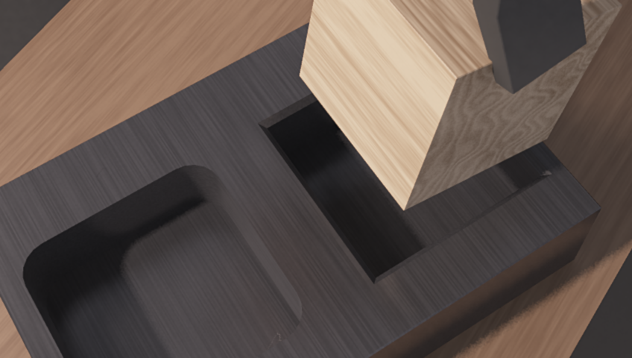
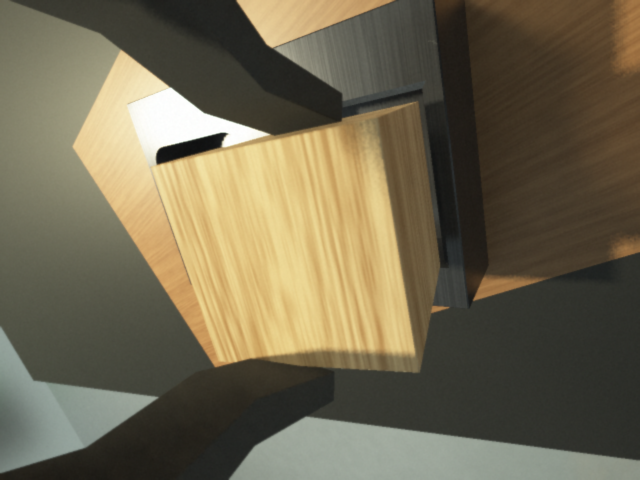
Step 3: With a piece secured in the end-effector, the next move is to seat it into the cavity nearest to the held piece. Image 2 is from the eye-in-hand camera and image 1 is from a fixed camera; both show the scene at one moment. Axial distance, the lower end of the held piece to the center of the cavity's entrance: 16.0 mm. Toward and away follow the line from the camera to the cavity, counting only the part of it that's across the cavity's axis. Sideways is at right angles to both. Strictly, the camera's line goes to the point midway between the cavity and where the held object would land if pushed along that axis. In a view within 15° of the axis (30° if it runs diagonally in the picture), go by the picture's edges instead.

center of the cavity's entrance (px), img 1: (401, 148)
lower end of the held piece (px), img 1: (423, 107)
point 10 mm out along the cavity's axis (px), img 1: (403, 131)
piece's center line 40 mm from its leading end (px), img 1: (459, 9)
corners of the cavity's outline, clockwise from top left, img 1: (266, 124), (424, 37), (542, 172), (375, 275)
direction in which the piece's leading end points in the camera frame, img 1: [-0.14, 0.56, 0.82]
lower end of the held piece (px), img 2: (350, 199)
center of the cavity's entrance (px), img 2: (354, 189)
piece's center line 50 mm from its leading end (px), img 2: (288, 258)
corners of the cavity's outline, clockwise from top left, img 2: (275, 123), (420, 88), (442, 262), (308, 259)
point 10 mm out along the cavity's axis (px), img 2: (341, 196)
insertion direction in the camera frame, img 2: [0.53, -0.37, 0.76]
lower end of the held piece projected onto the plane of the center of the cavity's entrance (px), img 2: (370, 186)
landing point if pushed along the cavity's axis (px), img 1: (419, 136)

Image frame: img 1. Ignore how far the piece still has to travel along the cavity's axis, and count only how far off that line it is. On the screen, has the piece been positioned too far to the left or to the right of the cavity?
It has been positioned too far to the right.

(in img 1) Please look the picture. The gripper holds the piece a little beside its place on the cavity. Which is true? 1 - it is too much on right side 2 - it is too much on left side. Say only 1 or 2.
1

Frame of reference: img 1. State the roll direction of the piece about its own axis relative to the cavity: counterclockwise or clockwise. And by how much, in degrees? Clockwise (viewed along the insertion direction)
0°

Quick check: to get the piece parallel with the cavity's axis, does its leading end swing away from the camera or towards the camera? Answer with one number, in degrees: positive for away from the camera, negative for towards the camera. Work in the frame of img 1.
8

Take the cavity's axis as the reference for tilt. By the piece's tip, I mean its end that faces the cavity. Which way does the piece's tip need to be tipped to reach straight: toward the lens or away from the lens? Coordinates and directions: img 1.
Away from the lens, by 8°.

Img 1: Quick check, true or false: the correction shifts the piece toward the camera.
True

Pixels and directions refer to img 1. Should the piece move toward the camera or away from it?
toward

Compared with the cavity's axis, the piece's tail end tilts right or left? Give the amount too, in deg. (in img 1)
right, 8°

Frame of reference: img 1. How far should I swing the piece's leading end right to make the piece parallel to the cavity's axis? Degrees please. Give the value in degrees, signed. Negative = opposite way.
8
